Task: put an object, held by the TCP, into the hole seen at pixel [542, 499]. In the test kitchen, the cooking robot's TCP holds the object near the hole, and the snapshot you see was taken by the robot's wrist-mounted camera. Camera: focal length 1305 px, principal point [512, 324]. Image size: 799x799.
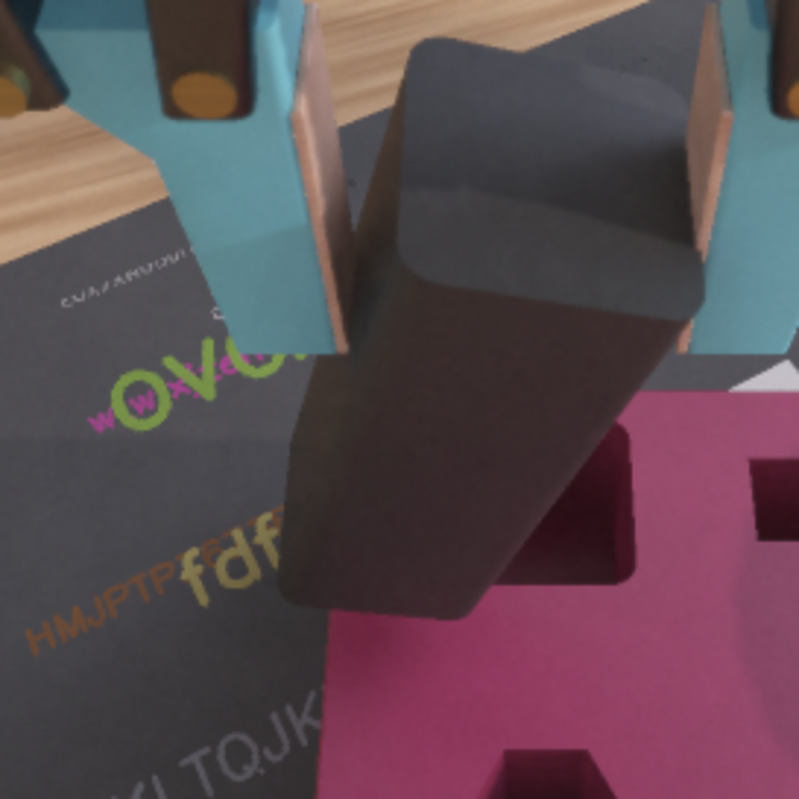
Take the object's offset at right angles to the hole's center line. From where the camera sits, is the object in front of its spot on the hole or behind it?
in front

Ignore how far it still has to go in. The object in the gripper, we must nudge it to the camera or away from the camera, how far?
Away from the camera, 7.6 mm.

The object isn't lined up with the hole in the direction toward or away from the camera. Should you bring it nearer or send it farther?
Farther

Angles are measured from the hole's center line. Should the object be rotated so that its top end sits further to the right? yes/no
no

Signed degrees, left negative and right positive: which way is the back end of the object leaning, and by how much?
+16°

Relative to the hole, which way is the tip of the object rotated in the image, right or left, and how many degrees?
Left, 16 degrees

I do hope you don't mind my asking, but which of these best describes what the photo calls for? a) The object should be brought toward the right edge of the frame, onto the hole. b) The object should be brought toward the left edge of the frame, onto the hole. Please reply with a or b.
a

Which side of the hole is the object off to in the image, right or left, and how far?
Left, 22.8 mm

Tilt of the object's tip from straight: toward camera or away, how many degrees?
Away, 2°
